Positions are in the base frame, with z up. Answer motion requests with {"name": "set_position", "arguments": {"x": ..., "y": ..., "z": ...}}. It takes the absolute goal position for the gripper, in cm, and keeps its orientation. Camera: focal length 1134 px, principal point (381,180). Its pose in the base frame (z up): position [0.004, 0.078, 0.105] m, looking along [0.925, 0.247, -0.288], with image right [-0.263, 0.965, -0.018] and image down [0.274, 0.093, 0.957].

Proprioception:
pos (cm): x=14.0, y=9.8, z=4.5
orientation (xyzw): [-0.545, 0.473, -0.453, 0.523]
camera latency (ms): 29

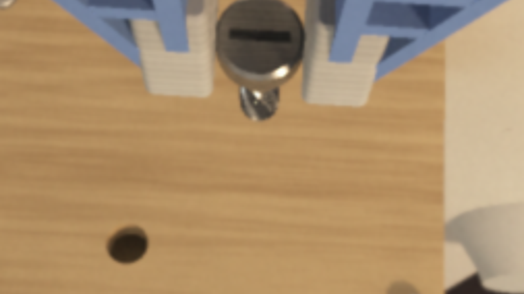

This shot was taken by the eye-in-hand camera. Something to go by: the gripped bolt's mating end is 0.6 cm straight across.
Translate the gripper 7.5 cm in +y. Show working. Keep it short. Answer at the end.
Now at x=14.0, y=9.8, z=4.5
Move by x=0.0, y=7.5, z=0.0
x: 14.0 + 0.0 = 14.0
y: 9.8 + 7.5 = 17.3
z: 4.5 + 0.0 = 4.5
So: {"name": "set_position", "arguments": {"x": 14.0, "y": 17.3, "z": 4.5}}
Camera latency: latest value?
29 ms
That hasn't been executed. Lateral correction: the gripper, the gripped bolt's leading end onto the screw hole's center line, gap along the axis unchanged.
{"name": "set_position", "arguments": {"x": 14.3, "y": 7.6, "z": 5.9}}
